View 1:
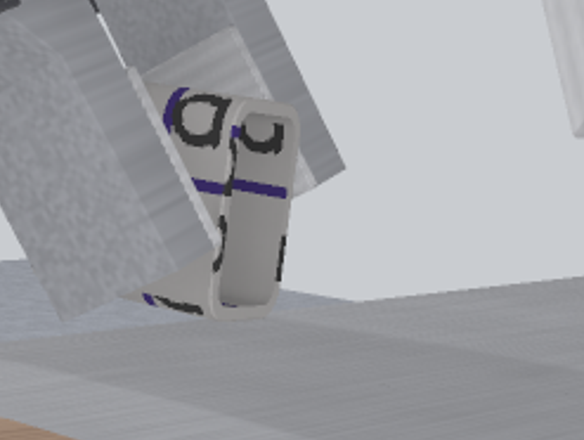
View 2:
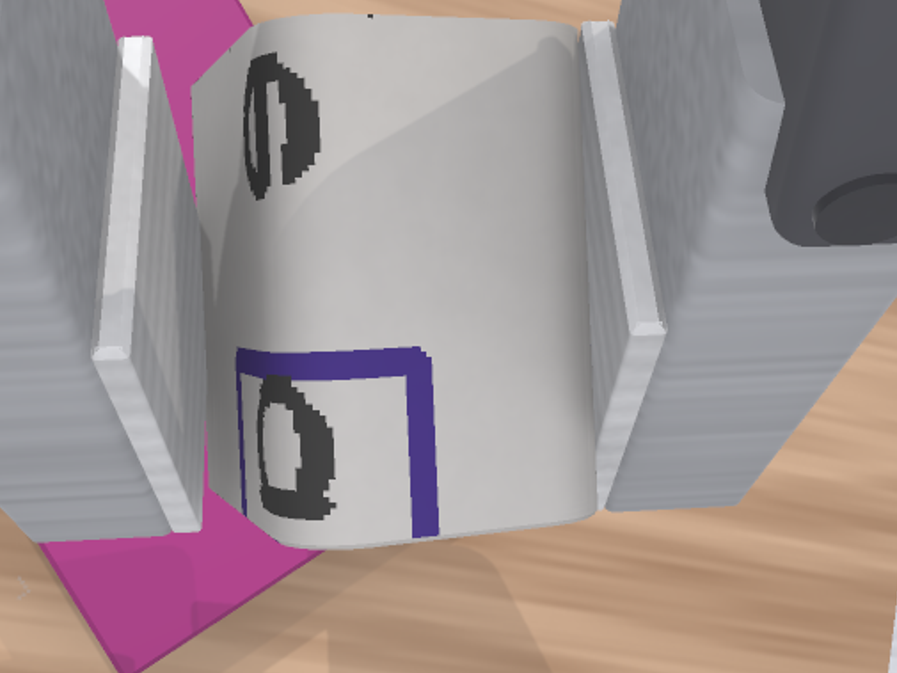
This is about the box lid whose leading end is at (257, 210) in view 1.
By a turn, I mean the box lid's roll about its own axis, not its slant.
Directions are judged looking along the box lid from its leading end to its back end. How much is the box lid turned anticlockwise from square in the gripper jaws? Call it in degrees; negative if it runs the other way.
-17
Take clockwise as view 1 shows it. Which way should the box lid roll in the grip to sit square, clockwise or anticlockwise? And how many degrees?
anticlockwise, 17°
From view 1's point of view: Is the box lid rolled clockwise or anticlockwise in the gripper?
clockwise
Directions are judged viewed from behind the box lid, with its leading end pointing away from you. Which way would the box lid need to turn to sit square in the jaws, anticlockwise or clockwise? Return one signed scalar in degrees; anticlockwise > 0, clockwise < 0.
-17
